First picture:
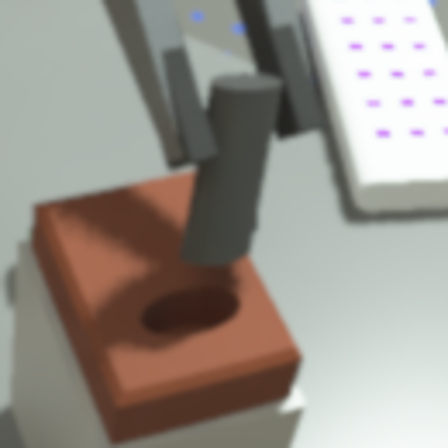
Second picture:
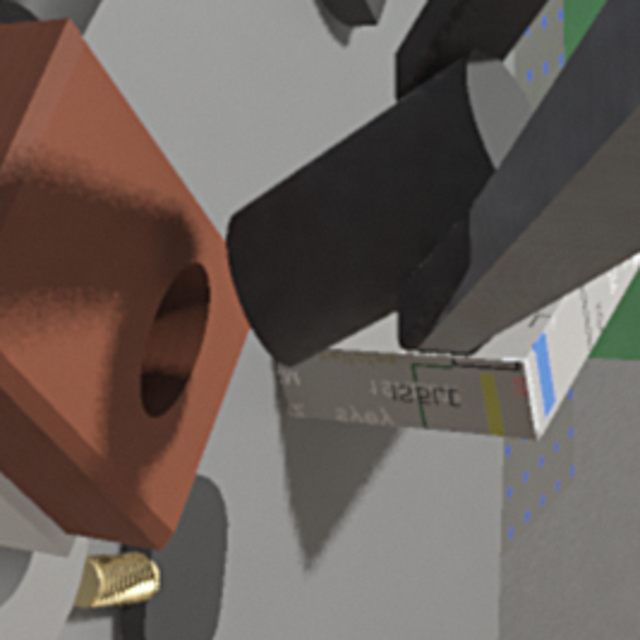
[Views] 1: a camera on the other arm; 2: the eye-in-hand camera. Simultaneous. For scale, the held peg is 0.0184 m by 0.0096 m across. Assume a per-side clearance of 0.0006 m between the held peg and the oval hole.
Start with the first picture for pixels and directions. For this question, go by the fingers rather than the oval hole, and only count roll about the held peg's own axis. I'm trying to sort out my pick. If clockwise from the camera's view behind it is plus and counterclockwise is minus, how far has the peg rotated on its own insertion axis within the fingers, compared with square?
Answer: -14°

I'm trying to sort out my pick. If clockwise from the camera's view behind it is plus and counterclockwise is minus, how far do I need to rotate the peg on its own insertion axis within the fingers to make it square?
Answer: 14°

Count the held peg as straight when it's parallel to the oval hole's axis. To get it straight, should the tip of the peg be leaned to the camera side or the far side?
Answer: Lean it 30° to the far side.

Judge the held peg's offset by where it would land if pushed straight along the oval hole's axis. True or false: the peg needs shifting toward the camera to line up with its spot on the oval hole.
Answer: True

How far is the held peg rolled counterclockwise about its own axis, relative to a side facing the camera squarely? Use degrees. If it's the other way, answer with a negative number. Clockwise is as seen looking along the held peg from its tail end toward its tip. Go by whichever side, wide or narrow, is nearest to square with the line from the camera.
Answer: -31

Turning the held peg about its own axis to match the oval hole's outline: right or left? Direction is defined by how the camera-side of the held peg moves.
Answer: Left
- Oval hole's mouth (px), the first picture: [191, 311]
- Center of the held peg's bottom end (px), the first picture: [216, 252]
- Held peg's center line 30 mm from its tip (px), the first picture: [244, 93]
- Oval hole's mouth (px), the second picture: [176, 339]
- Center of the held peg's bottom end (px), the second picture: [265, 287]
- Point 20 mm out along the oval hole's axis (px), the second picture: [344, 350]
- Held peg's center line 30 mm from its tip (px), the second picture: [493, 149]
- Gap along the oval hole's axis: 11.0 mm
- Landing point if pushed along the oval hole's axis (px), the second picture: [176, 283]
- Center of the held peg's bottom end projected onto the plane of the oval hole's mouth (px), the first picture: [208, 289]

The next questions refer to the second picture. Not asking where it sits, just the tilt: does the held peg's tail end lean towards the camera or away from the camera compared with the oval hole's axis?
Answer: Towards

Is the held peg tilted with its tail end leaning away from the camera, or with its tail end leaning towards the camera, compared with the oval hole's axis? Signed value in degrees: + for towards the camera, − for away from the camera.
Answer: 16
